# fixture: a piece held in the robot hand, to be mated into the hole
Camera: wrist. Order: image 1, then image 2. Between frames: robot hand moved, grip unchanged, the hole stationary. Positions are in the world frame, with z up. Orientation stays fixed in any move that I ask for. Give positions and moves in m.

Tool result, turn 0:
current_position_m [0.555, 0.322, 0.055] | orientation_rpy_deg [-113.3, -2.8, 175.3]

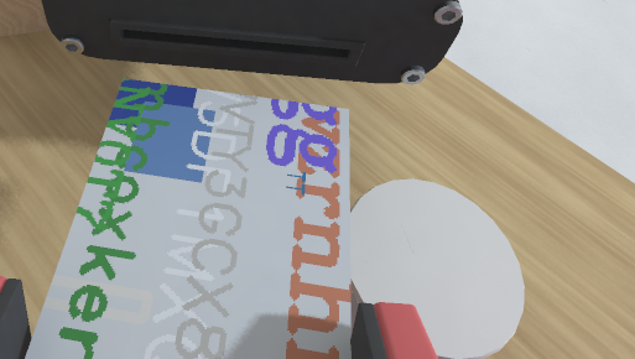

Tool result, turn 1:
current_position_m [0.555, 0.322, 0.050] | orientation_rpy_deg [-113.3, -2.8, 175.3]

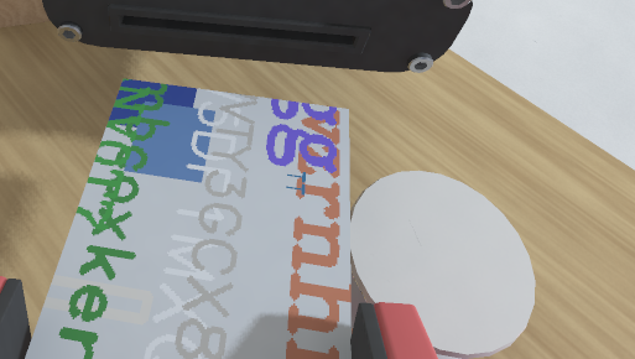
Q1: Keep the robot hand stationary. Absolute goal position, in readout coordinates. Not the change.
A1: [0.555, 0.322, 0.050]
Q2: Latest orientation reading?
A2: [-113.3, -2.8, 175.3]
